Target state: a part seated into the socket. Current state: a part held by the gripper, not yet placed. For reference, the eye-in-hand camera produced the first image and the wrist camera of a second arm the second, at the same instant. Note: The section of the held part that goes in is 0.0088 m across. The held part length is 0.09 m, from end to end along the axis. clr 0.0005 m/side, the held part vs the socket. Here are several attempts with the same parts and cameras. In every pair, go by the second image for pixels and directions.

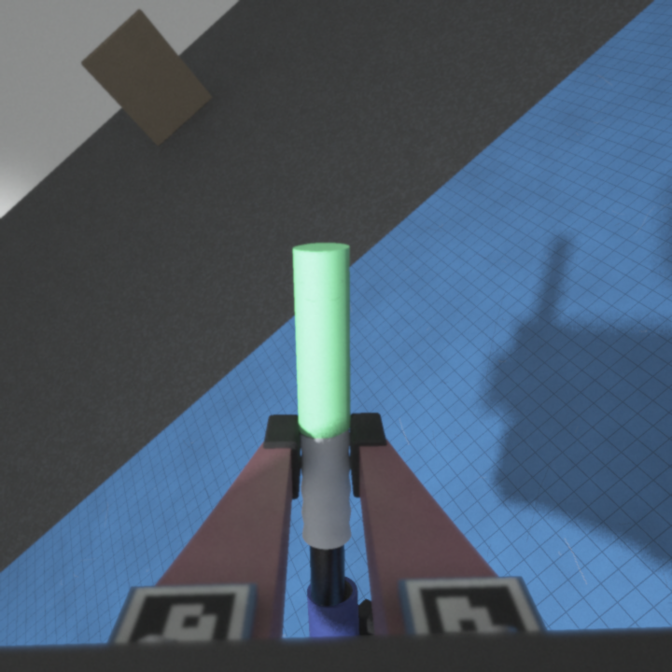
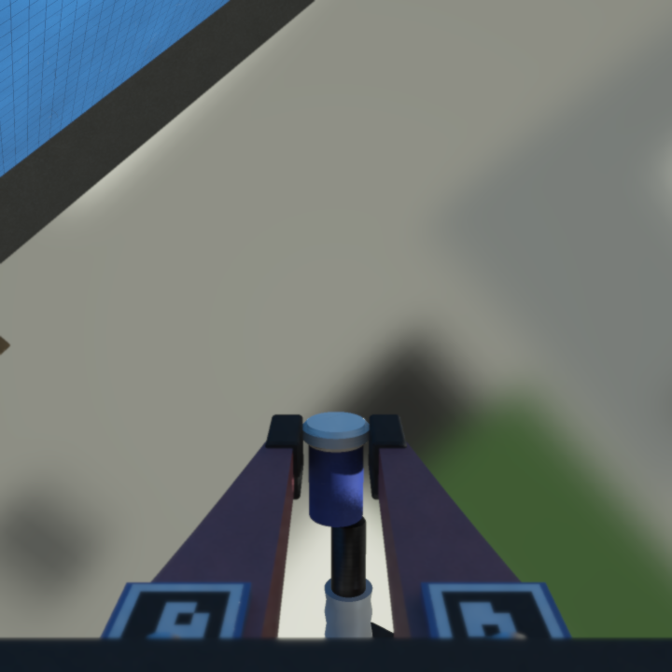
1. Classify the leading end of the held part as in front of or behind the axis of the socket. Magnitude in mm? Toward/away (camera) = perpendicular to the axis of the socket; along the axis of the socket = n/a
1.1 mm in front
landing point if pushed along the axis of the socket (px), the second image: x=348, y=515

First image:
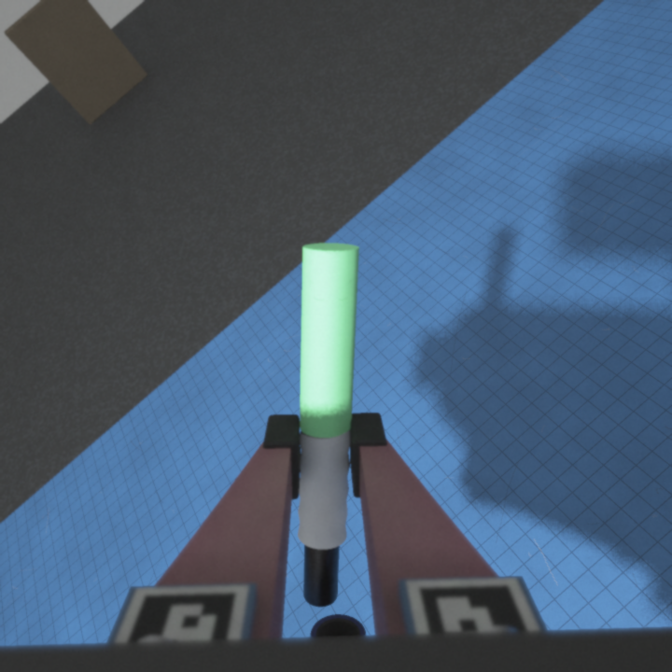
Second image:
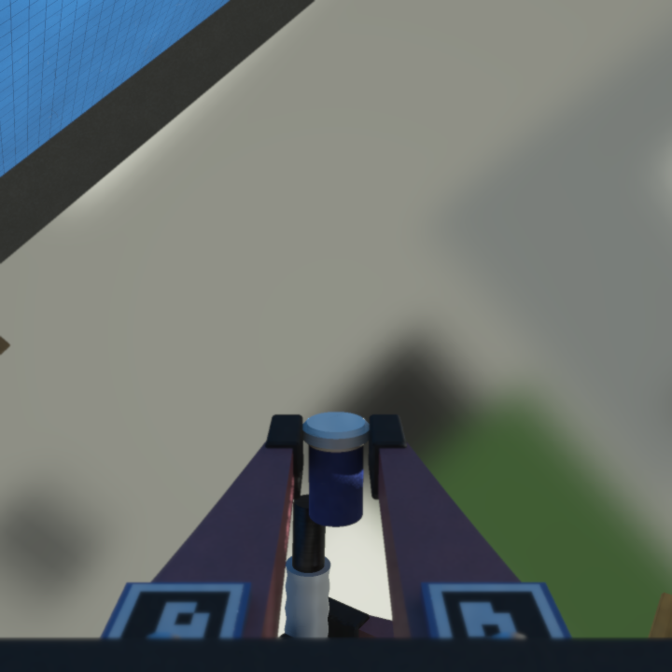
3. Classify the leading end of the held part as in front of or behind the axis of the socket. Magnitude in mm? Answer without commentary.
10.1 mm behind
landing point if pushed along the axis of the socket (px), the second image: x=309, y=494

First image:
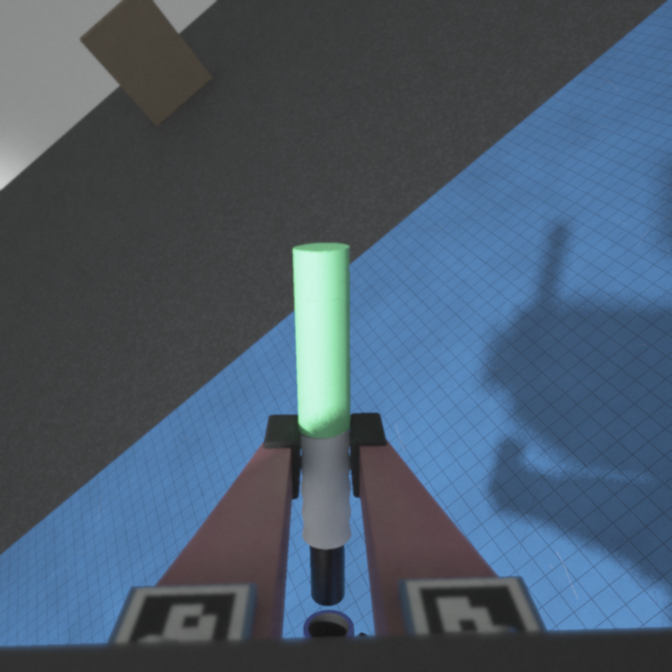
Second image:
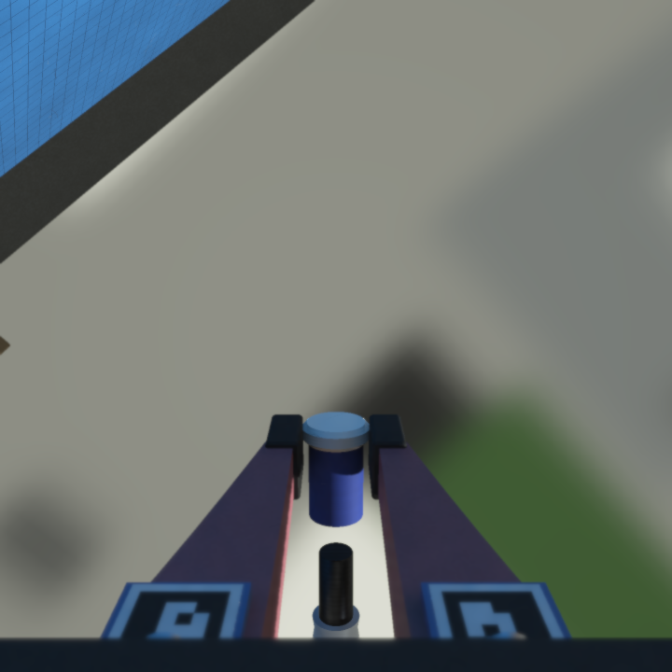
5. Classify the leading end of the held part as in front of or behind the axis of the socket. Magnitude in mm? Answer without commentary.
0.0 mm
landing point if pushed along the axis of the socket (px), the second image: x=336, y=513

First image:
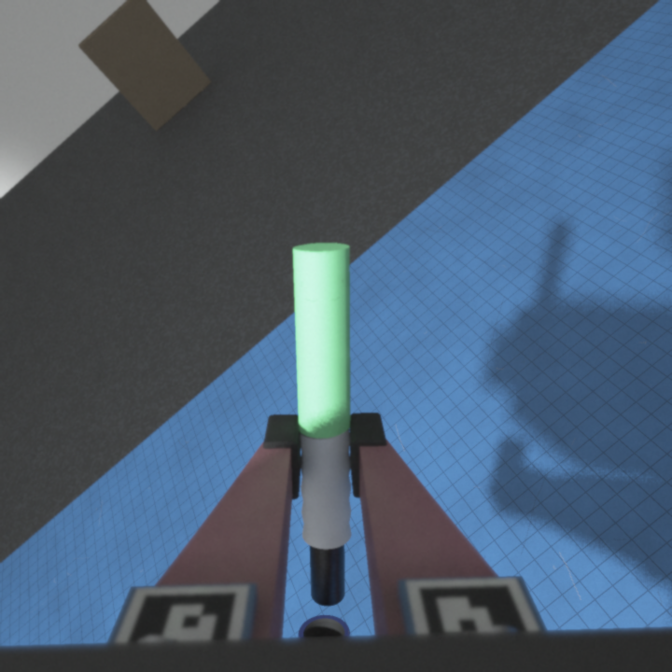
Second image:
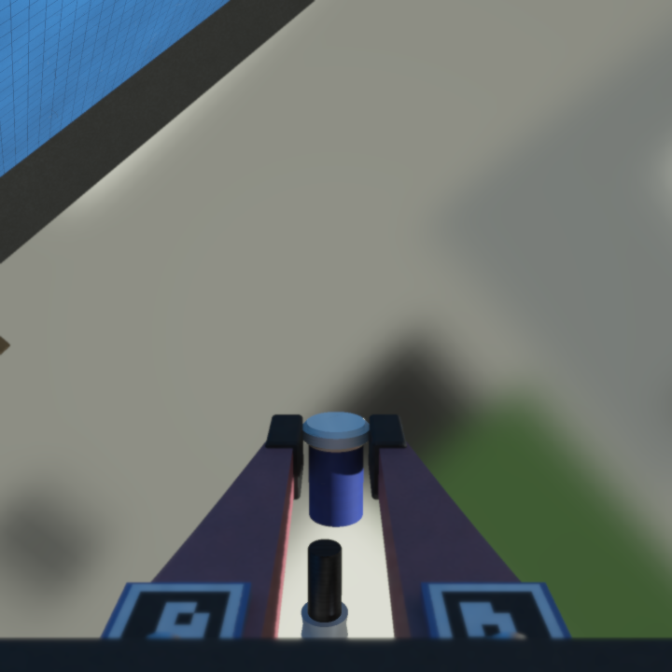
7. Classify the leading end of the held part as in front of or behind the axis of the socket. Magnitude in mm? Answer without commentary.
0.7 mm behind
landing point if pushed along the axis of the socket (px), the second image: x=324, y=512
